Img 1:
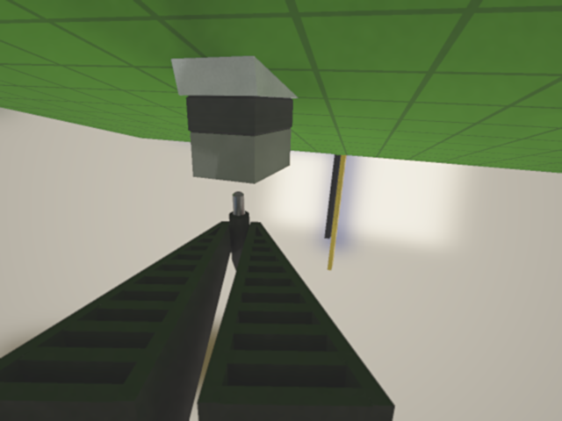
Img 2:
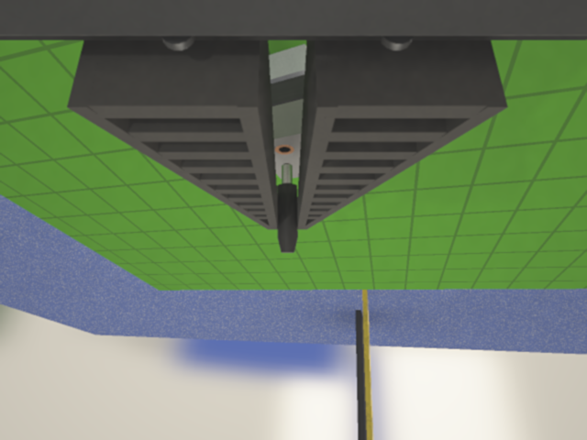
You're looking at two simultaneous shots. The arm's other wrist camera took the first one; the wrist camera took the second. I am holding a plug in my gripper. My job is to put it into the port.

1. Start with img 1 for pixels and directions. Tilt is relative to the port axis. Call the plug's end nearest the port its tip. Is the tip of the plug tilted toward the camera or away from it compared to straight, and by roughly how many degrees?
Toward the camera, 8°
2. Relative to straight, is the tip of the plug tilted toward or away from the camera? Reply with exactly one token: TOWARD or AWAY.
TOWARD
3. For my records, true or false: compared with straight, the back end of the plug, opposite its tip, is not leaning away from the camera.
False
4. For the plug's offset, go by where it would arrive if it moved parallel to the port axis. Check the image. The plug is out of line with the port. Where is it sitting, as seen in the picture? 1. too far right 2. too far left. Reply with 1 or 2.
1
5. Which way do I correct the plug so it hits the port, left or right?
left
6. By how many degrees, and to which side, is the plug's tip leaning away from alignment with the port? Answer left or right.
2 degrees, left
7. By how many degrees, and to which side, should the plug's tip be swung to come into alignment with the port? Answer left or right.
2 degrees, right
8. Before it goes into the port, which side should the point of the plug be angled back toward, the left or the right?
It should be angled back toward the right.
